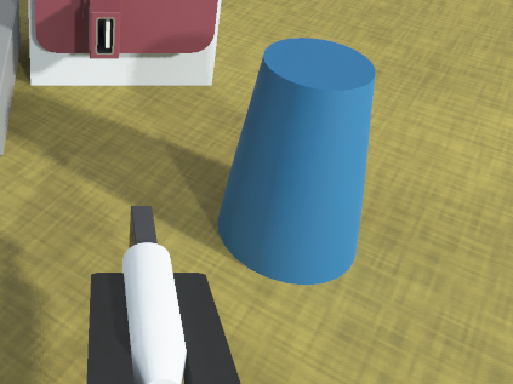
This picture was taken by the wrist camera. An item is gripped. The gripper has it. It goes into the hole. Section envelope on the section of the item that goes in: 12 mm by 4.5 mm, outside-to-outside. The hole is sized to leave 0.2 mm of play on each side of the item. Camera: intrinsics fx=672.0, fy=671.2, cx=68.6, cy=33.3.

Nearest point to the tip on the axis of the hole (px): (123, 208)
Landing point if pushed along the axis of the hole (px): (116, 49)
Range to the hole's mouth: 21.8 cm
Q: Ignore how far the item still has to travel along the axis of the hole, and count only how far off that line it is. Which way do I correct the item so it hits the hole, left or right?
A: left
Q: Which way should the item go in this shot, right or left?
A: It should go left.
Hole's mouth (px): (105, 36)
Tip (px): (139, 226)
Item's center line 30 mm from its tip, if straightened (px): (155, 344)
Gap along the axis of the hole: 81.2 mm
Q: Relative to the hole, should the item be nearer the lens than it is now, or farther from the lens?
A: Nearer
